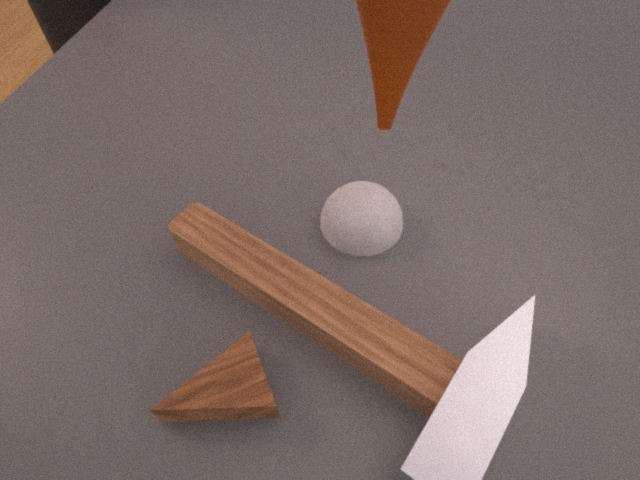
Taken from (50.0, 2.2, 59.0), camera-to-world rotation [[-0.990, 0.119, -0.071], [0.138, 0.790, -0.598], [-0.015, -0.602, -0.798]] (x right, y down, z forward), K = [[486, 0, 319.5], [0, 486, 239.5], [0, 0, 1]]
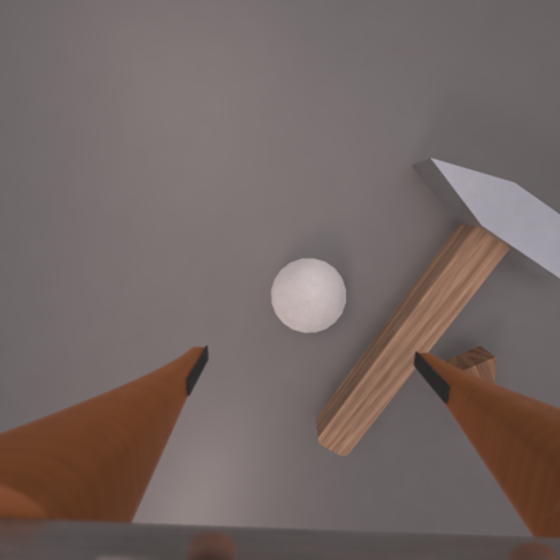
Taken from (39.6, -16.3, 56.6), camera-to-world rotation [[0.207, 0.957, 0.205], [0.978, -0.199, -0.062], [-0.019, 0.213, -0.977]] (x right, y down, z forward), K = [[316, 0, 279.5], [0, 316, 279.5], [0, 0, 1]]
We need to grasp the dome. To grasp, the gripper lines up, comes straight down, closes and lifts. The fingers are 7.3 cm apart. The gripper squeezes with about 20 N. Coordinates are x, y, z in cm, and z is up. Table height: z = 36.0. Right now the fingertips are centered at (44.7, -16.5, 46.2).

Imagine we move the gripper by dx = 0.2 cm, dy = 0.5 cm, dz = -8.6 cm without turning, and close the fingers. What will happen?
It slips out of the fingers as they lift.

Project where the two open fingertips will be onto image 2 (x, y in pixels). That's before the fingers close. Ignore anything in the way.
(250, 293) and (368, 296)
